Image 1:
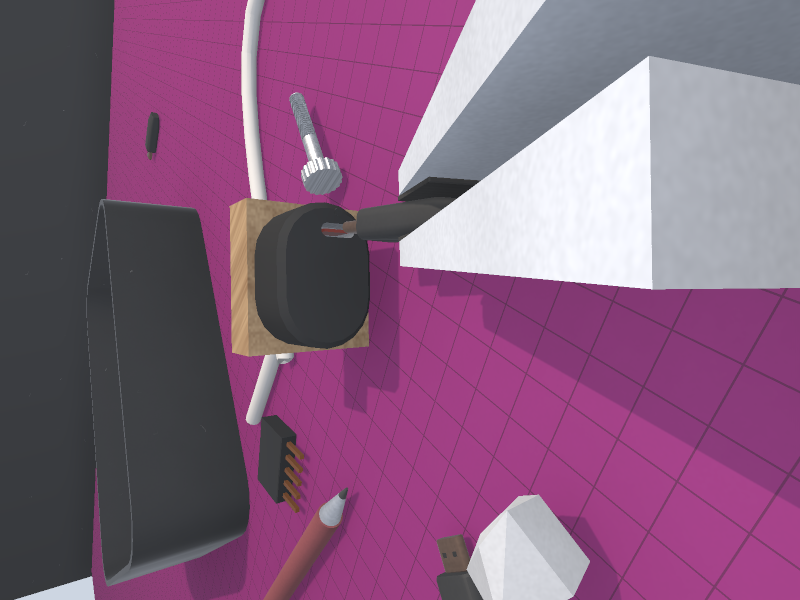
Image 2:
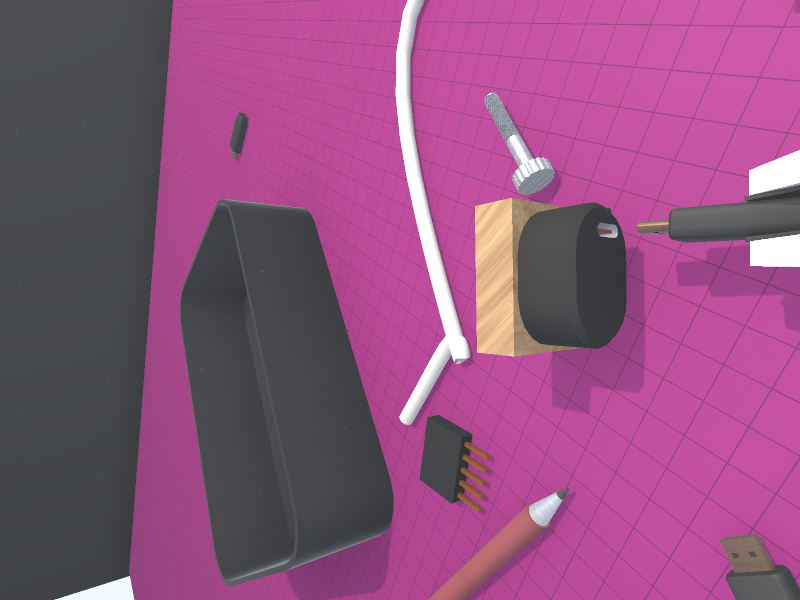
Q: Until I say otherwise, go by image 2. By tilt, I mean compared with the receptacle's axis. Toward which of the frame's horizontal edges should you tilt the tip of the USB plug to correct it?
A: Toward the bottom edge
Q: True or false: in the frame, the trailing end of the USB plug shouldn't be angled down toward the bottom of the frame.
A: True
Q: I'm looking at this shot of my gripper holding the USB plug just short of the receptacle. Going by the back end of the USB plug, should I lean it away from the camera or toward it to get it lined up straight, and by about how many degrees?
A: Toward the camera, 6°
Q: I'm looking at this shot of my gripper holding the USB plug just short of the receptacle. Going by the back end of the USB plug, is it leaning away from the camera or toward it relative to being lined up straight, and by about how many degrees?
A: Away from the camera, 6°
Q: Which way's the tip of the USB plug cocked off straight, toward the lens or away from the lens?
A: Toward
